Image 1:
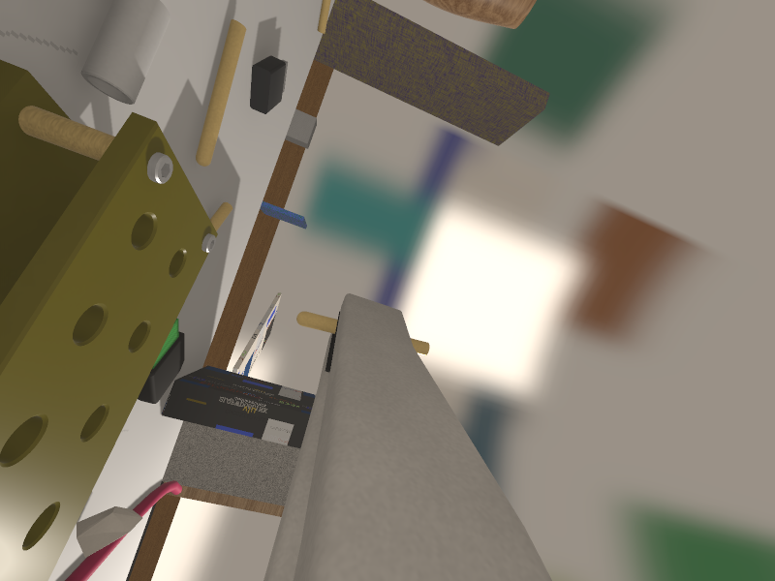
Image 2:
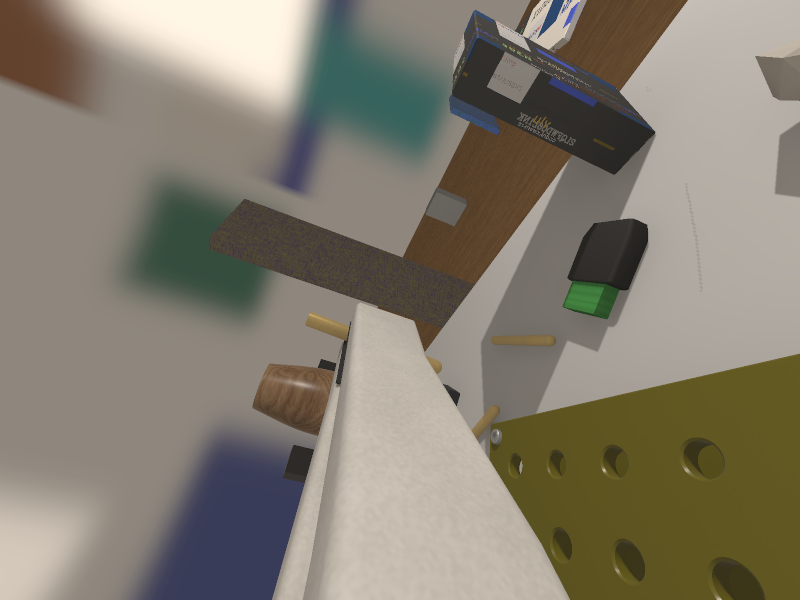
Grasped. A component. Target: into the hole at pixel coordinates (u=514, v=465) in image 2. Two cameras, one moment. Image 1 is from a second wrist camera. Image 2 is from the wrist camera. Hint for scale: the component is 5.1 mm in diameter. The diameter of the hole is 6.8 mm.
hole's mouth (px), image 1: (178, 263)
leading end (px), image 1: (296, 316)
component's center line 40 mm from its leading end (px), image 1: (403, 343)
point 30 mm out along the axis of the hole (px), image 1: (296, 301)
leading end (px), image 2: (441, 369)
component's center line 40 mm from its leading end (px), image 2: (335, 328)
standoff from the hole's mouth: 0.0303 m
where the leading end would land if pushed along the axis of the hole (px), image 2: (514, 392)
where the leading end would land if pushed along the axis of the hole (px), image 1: (204, 287)
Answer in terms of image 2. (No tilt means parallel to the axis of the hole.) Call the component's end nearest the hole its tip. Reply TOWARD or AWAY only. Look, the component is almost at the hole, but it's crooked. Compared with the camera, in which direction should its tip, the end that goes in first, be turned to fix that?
AWAY
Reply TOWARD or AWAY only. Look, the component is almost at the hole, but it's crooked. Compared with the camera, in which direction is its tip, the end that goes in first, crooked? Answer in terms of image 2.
TOWARD
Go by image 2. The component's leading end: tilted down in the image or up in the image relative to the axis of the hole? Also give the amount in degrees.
down, 4°
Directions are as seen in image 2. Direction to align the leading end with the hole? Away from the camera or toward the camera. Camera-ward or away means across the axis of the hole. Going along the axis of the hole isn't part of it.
toward
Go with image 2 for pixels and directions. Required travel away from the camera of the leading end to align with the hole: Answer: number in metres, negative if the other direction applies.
-0.0071
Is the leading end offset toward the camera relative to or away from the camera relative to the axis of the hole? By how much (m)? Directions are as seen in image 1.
away, 0.0246 m
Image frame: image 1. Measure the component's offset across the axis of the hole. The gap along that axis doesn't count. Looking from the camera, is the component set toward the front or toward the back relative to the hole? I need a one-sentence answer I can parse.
It is set toward the back.
